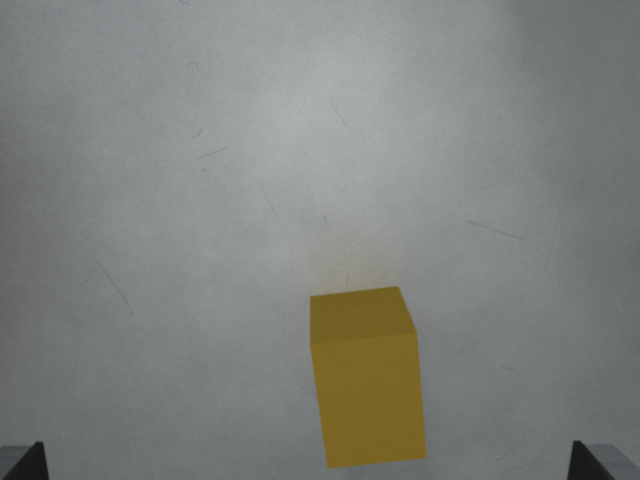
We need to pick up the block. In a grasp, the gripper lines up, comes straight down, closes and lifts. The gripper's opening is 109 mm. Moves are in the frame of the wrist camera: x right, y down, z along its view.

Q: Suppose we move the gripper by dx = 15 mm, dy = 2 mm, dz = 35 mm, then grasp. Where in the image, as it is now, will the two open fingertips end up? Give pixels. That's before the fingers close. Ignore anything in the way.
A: (166, 425) and (564, 424)

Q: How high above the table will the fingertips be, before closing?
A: 38 mm

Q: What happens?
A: The fingers miss it, and close on air.

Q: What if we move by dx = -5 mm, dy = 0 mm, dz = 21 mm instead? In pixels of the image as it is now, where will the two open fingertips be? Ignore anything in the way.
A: (72, 436) and (510, 435)

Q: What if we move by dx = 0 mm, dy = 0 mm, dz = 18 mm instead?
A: (85, 441) and (534, 440)

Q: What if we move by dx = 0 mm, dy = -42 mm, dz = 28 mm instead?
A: (102, 263) and (519, 264)

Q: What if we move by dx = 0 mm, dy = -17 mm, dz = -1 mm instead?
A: (47, 394) and (569, 394)

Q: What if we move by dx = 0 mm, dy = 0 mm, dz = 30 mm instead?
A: (105, 423) and (516, 423)
